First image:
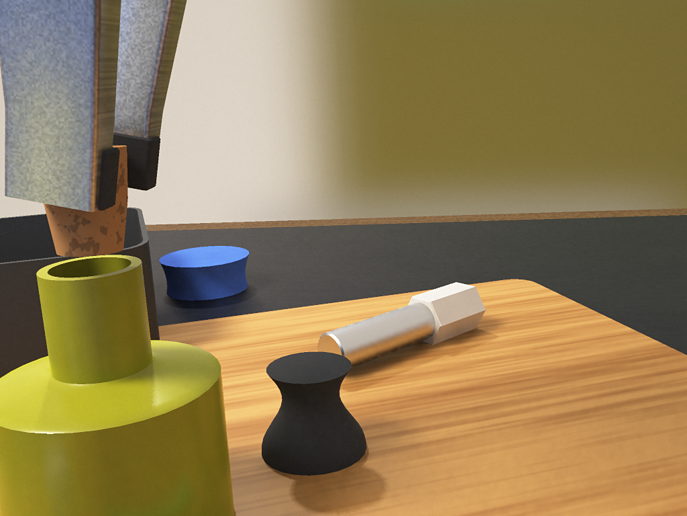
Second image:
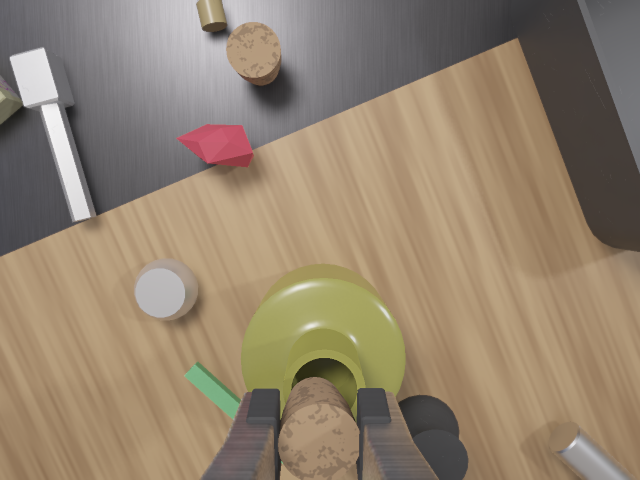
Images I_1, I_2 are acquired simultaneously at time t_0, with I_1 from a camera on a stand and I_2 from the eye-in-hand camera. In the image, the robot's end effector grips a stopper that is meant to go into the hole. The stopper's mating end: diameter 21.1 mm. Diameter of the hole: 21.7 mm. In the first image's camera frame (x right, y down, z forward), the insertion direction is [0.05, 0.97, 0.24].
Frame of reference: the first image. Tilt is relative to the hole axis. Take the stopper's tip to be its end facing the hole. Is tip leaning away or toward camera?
toward

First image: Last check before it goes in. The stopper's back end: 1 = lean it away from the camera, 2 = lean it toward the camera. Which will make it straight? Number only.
2

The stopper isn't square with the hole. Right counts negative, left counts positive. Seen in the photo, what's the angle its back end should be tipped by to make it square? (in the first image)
3°

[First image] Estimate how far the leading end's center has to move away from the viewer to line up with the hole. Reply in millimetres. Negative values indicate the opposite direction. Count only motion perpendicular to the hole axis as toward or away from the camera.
+3.8

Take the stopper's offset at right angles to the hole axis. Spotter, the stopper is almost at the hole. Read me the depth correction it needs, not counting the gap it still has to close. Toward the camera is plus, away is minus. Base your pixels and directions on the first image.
-3.8 mm

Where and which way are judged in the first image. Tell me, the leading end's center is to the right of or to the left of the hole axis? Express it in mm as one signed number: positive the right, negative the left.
+0.6

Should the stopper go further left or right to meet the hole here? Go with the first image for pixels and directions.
left
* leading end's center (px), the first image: (90, 251)
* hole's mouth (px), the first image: (89, 267)
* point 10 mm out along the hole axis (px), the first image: (85, 230)
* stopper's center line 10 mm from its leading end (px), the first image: (87, 213)
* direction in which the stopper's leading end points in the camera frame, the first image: [0.02, 0.98, 0.18]
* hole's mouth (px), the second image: (324, 390)
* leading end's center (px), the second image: (314, 402)
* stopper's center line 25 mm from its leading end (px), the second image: (319, 440)
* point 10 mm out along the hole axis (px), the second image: (324, 401)
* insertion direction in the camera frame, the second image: [0.00, -0.08, 1.00]
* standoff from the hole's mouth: 5.1 mm
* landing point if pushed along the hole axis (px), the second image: (314, 396)
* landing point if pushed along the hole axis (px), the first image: (92, 269)

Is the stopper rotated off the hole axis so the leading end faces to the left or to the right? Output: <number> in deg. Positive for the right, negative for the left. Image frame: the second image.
-3

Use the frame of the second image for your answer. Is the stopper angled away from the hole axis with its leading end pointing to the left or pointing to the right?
left
